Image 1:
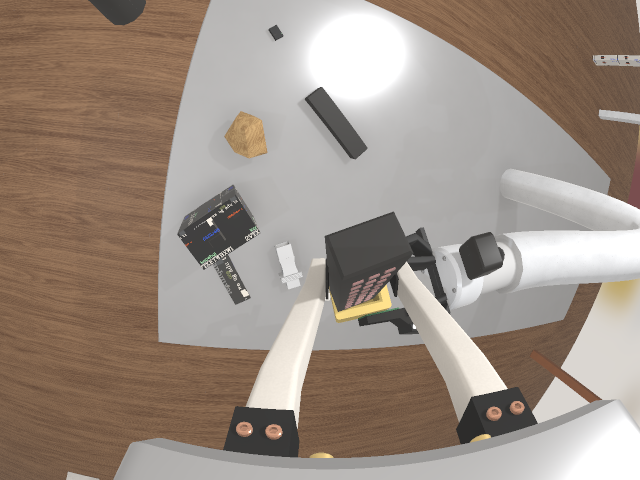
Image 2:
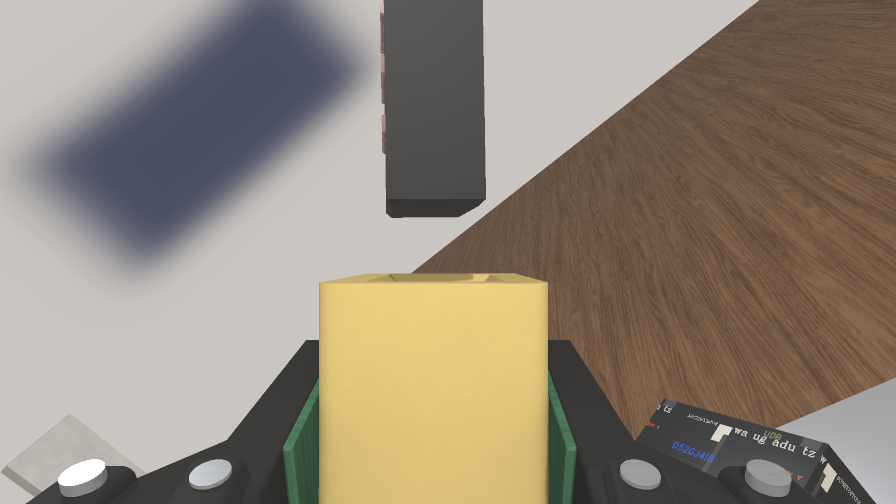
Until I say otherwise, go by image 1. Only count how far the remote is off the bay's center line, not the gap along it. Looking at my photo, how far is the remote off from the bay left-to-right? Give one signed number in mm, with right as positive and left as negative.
-7.9 mm
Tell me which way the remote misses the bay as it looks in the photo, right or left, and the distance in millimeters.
Left, 7.9 millimeters
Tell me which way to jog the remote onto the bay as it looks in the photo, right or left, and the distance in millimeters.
Right, 7.9 millimeters
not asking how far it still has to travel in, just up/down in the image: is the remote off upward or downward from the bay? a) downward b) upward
a
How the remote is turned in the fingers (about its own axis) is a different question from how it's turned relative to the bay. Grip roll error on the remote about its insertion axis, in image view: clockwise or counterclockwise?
counterclockwise
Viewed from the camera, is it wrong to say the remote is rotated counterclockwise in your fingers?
No
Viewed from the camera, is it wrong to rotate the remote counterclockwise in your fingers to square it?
Yes
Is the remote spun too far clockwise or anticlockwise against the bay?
anticlockwise
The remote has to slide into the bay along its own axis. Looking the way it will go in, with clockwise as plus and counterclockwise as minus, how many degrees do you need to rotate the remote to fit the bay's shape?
+8°
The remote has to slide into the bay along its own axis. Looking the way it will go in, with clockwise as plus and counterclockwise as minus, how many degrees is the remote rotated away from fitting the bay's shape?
-8°
